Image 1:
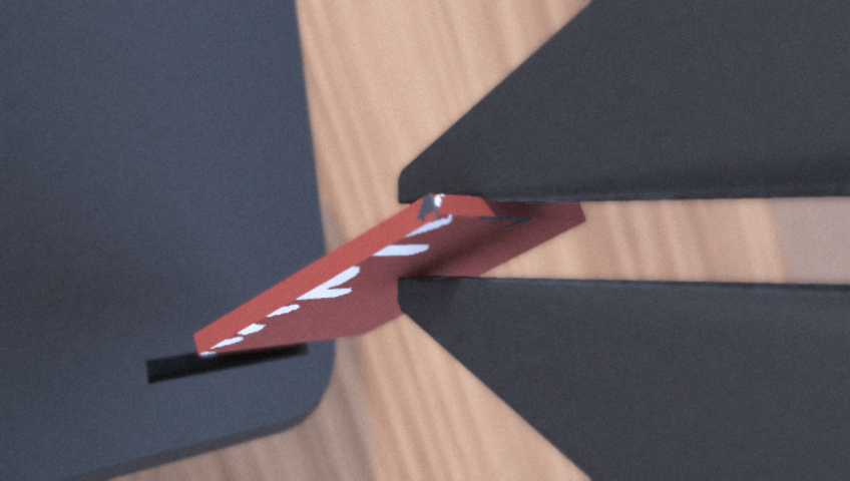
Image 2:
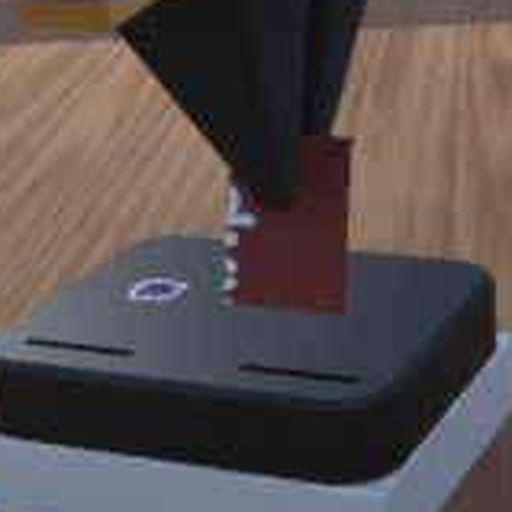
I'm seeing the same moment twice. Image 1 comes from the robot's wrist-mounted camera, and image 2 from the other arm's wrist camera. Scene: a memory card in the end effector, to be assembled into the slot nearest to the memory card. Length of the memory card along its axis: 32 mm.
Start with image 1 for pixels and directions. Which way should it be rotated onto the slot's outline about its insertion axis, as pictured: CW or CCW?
CCW
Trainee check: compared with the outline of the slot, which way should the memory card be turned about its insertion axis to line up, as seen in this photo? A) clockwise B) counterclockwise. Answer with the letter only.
B
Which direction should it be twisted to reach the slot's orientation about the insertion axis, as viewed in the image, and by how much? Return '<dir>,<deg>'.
counterclockwise,2
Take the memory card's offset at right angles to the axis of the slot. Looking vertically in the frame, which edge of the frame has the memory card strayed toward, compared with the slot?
The top edge
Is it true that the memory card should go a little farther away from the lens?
Yes
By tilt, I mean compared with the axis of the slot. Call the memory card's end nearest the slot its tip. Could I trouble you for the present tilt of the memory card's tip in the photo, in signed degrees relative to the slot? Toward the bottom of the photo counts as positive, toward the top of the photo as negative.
+17°
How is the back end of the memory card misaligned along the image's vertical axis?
Tilted up
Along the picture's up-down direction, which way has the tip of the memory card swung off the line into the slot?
Downward
